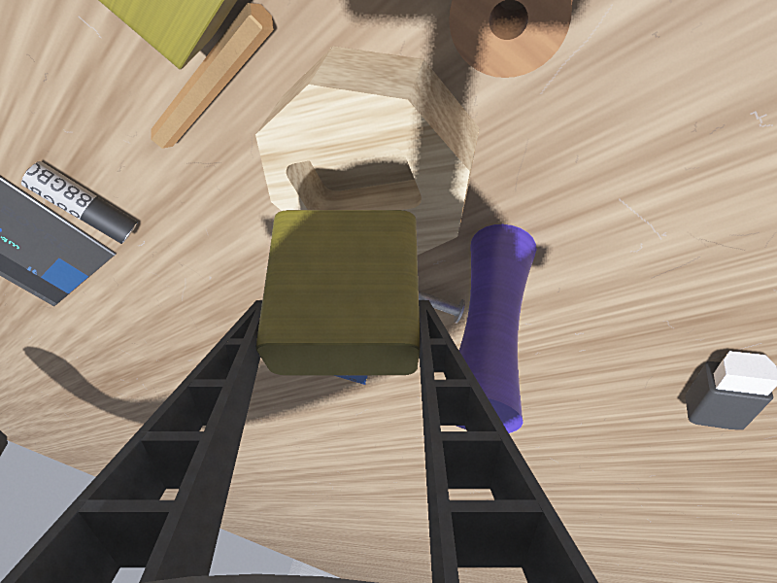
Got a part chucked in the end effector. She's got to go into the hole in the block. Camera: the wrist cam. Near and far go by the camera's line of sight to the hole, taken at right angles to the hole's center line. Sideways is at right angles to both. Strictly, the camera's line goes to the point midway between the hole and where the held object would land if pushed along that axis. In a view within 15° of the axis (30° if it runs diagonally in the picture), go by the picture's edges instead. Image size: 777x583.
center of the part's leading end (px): [347, 232]
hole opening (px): [352, 186]
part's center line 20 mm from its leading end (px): [344, 285]
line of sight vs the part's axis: 54.5°
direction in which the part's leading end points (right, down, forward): [0.00, -0.88, 0.48]
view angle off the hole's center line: 43.9°

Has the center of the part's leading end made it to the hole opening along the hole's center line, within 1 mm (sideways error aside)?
no
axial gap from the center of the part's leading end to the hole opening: 18.8 mm
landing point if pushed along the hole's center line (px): [362, 195]

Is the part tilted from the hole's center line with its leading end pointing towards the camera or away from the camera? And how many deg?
3.6° towards

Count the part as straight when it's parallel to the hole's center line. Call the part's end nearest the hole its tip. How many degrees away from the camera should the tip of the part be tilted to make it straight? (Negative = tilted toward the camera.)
3.6°

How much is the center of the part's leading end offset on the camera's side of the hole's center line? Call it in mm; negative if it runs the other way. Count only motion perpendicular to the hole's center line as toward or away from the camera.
-2.0

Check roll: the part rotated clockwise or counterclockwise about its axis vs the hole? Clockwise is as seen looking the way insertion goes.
clockwise

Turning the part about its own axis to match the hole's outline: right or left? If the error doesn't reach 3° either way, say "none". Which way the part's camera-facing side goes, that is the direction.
left
